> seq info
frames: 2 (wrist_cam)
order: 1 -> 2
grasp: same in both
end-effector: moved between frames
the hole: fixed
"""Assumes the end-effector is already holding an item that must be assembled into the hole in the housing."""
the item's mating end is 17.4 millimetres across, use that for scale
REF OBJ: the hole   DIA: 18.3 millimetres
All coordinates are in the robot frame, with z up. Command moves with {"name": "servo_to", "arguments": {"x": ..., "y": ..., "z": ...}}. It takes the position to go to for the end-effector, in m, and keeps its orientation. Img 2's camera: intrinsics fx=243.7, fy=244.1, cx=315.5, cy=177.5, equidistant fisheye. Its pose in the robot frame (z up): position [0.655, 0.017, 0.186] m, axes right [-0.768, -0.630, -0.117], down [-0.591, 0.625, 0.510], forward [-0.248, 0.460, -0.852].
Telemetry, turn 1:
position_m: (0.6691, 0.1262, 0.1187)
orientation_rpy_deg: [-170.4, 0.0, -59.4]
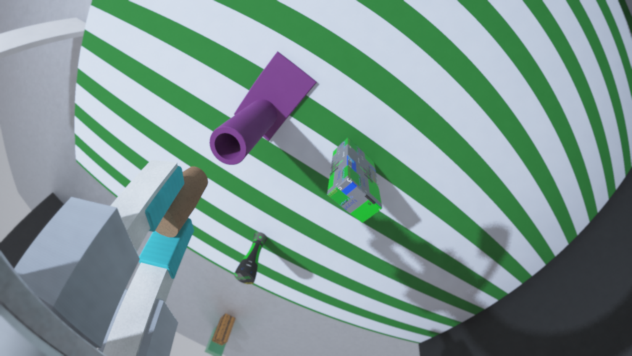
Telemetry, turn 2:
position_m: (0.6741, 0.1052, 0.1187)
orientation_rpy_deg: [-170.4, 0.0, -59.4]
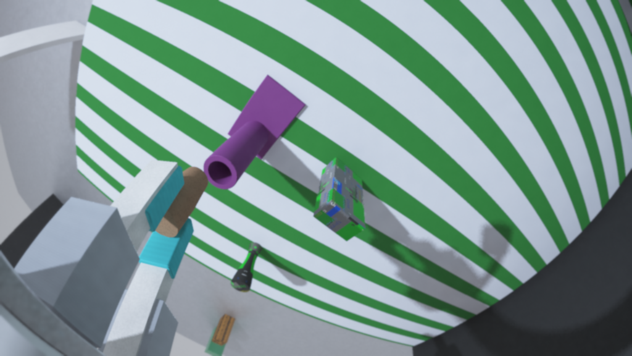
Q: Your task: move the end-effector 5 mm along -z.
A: {"name": "servo_to", "arguments": {"x": 0.6741, "y": 0.1052, "z": 0.1137}}
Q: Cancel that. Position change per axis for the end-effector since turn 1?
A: (0.0050, -0.0210, 0.0000)
